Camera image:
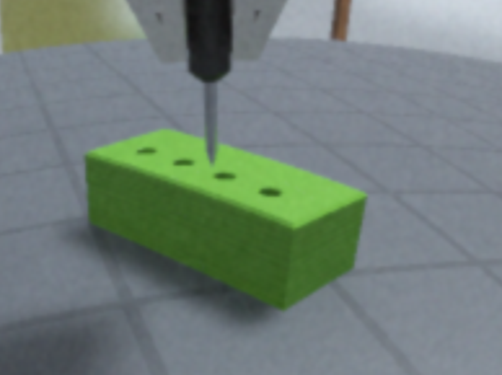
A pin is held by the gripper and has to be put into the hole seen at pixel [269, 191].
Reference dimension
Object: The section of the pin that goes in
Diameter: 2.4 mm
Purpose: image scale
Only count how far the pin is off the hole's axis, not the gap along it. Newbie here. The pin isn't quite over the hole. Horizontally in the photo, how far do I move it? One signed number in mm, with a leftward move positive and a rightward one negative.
-11.3 mm
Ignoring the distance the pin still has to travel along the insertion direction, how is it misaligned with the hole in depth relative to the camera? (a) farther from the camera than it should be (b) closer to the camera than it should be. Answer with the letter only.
b
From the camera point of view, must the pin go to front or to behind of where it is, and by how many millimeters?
To behind, 5.0 mm
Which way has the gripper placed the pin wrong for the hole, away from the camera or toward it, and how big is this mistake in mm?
Toward the camera, 5.0 mm.
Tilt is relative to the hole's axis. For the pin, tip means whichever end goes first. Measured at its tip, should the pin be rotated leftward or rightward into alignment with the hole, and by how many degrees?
Leftward, 3.7°
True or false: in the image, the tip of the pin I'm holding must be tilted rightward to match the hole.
False
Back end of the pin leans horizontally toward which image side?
Left
